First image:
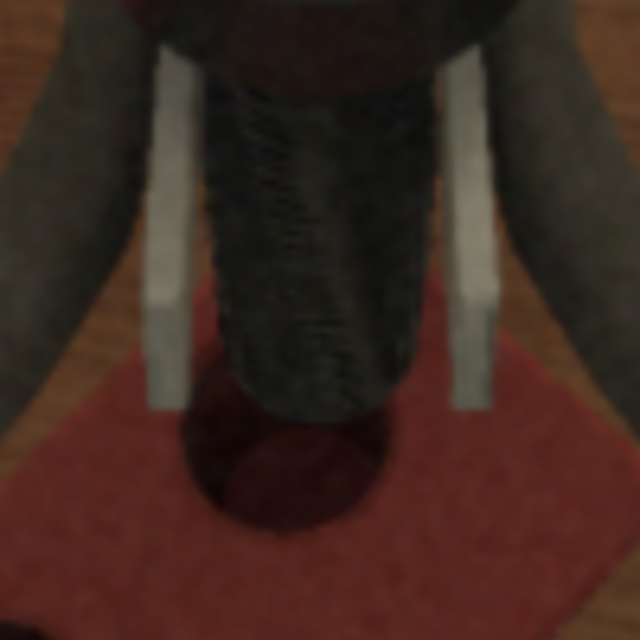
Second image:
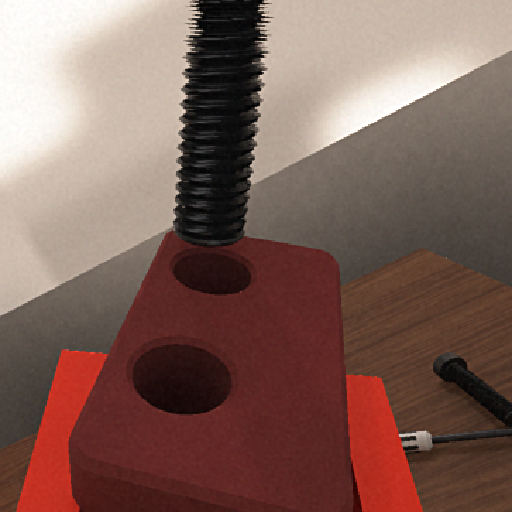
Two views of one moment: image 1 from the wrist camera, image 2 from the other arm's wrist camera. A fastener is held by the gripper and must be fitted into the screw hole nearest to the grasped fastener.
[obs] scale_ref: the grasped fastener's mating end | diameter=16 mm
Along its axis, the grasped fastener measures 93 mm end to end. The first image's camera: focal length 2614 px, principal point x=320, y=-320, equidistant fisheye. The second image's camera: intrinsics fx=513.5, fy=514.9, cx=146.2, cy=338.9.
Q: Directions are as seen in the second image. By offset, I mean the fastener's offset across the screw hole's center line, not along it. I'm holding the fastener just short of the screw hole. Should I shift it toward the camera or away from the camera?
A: I should shift it toward the camera.
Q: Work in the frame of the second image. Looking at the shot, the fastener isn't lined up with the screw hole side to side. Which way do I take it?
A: Right
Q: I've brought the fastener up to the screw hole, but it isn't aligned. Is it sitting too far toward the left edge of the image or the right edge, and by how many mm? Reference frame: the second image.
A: The left edge, 2 mm
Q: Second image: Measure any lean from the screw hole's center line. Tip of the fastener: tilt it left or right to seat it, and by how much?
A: Left by 3°
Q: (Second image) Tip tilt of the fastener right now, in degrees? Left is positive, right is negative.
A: -3°
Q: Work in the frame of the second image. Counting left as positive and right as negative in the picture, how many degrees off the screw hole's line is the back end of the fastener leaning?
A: 3°
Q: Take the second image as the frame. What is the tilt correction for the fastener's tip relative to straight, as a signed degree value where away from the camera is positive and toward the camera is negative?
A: +6°
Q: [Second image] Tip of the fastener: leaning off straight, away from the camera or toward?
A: Toward
